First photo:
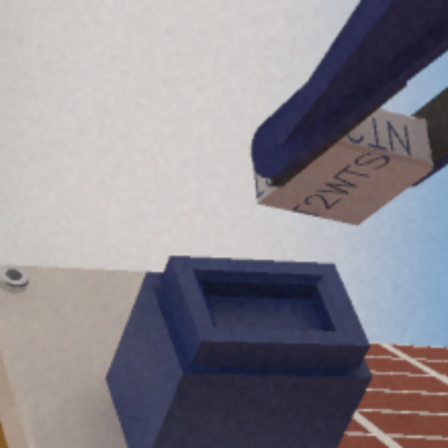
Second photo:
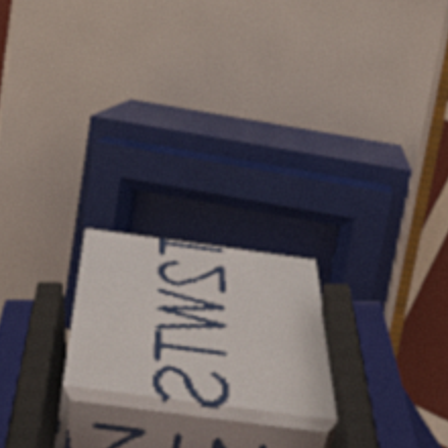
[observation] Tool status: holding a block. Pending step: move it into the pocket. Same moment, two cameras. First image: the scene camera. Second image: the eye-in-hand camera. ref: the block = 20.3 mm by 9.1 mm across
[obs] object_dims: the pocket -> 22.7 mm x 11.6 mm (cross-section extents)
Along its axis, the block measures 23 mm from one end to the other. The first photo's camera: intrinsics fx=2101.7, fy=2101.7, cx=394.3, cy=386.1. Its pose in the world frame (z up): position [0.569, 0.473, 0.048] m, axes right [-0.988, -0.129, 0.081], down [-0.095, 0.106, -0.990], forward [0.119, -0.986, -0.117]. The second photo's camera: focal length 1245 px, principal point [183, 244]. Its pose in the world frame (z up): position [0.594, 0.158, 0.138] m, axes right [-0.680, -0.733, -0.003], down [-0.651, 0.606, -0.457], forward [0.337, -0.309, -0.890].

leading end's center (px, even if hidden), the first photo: [302, 192]
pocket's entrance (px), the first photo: [270, 300]
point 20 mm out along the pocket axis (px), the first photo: [308, 215]
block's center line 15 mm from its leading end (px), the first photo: [354, 152]
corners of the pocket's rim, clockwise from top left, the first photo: [201, 274], [319, 280], [339, 326], [219, 322]
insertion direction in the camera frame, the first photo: [-0.35, 0.69, 0.63]
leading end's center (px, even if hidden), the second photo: [192, 282]
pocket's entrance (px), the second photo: [225, 261]
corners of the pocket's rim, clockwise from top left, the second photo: [130, 191], [340, 228], [320, 332], [115, 294]
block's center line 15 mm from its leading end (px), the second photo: [192, 389]
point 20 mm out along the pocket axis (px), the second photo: [205, 304]
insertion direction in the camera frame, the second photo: [0.13, -0.18, 0.98]
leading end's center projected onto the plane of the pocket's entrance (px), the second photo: [218, 237]
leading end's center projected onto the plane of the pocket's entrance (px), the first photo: [260, 290]

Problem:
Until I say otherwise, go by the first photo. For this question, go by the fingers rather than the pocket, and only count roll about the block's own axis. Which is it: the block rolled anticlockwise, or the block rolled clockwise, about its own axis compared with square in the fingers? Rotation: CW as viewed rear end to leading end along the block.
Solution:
clockwise

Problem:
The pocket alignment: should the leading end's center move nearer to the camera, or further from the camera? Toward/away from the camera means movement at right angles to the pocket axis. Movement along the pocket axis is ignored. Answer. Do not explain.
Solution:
nearer

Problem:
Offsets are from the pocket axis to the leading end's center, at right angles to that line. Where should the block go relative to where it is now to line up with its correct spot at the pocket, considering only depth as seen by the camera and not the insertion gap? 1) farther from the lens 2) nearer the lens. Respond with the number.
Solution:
2

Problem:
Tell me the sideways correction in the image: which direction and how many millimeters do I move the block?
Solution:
Right, 2 mm

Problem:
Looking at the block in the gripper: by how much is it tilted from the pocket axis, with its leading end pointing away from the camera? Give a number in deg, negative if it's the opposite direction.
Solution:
13

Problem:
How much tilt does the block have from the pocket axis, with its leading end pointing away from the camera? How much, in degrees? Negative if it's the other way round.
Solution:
13

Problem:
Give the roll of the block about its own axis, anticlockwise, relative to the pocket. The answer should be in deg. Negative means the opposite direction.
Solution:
-1

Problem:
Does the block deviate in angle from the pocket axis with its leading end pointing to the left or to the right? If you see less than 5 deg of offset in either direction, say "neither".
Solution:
left

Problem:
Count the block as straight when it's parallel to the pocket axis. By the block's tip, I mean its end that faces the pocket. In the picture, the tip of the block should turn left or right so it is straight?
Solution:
right
